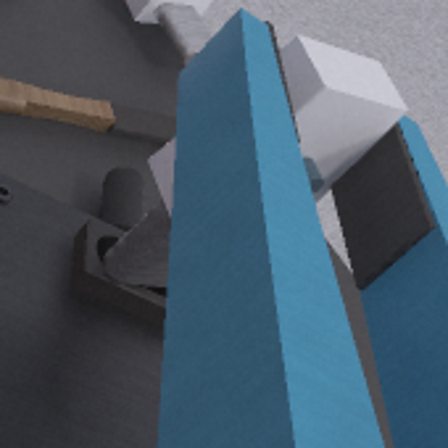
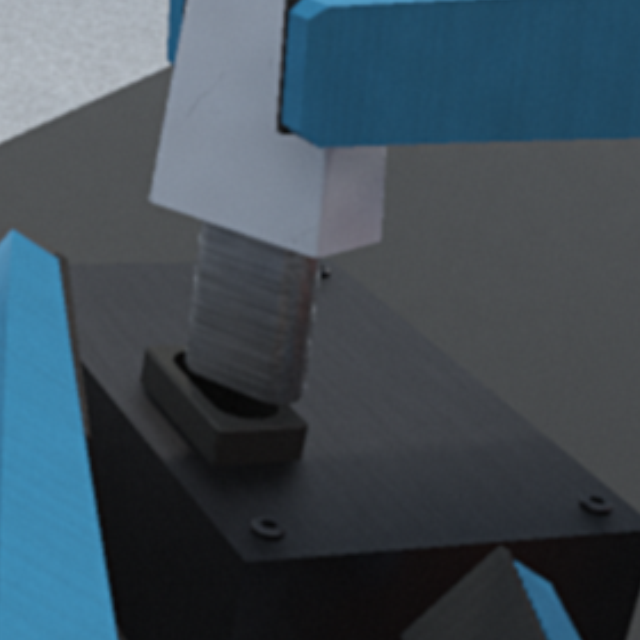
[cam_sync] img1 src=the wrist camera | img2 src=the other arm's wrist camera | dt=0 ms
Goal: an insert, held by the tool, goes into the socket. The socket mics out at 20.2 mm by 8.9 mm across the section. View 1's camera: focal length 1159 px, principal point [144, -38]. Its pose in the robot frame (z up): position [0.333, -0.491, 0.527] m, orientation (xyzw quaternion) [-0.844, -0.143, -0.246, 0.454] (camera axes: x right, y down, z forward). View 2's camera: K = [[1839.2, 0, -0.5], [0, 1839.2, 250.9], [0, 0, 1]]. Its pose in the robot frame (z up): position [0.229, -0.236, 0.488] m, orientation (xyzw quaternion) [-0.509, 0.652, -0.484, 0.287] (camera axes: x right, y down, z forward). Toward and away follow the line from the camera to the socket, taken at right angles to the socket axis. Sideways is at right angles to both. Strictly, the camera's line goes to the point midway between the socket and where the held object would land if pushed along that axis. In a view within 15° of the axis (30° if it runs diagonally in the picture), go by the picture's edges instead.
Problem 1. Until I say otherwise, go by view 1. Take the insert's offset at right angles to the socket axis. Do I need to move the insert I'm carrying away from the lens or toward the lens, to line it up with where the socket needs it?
I need to move it away from the lens.
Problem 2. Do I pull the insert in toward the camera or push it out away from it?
Push it out away from the camera, 2.3 mm.
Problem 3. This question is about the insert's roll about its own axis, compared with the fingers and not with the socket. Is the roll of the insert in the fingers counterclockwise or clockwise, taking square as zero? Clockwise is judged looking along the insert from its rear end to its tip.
counterclockwise
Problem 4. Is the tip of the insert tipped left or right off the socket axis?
left
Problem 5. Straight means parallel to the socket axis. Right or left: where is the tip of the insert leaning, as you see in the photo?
left
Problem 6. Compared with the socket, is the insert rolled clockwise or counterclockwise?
counterclockwise
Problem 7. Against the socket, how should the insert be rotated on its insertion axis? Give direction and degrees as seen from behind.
Clockwise 24°
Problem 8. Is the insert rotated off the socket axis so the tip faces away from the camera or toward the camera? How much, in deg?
3° toward
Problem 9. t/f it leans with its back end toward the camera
false
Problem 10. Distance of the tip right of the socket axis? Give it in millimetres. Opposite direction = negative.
-0.2
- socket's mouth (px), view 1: [143, 268]
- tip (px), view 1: [139, 270]
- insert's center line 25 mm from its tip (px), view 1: [227, 189]
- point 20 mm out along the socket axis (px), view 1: [205, 202]
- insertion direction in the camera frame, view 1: [-0.55, 0.70, 0.47]
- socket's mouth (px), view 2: [224, 383]
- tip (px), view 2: [242, 381]
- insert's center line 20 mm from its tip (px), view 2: [261, 234]
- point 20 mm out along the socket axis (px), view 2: [250, 240]
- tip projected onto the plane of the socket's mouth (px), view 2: [241, 387]
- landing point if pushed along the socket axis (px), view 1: [136, 273]
